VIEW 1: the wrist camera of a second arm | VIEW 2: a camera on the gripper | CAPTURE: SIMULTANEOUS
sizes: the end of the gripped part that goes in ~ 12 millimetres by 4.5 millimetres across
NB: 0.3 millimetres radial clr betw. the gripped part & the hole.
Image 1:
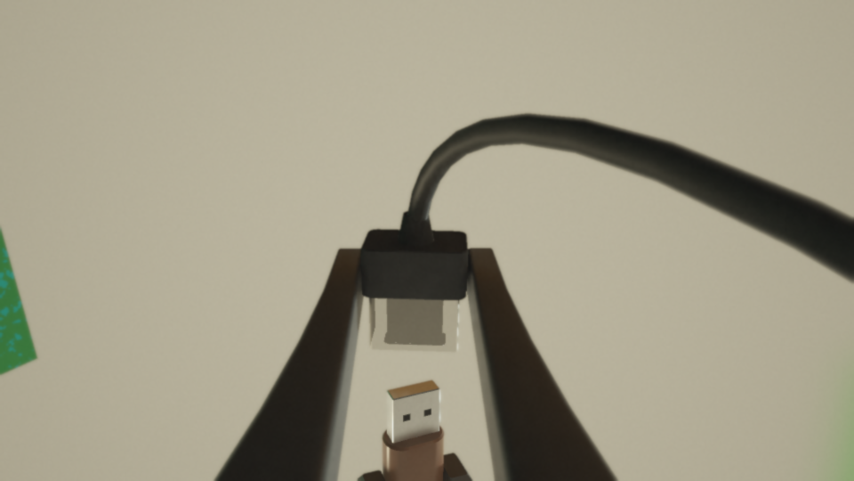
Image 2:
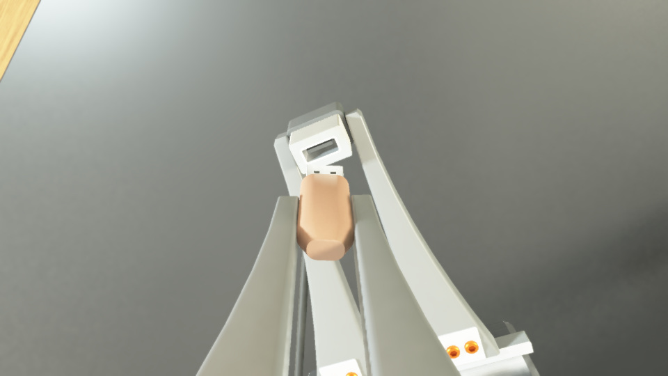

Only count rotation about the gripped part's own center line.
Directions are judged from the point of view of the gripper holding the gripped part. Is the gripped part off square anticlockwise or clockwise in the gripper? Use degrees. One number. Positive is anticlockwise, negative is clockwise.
-3.8
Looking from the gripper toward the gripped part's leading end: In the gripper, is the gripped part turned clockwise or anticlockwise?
clockwise
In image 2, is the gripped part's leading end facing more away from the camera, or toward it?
away
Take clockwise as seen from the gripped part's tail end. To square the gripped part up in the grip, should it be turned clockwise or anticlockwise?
anticlockwise
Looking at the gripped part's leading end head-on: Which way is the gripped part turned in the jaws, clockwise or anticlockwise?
anticlockwise
